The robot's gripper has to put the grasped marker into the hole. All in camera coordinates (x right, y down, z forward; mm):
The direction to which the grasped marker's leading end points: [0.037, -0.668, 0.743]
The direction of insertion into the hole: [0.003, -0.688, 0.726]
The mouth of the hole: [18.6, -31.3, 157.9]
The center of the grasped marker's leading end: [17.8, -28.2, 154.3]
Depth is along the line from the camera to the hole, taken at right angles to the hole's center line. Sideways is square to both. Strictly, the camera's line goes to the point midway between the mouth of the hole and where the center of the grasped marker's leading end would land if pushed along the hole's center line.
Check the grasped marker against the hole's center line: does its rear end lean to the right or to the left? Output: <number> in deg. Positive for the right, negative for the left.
-2
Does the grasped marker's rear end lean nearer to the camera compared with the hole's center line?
Yes
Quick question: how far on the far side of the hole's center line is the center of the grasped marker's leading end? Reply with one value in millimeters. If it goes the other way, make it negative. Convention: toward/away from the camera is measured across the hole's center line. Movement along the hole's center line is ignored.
0
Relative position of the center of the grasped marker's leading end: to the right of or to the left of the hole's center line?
Left
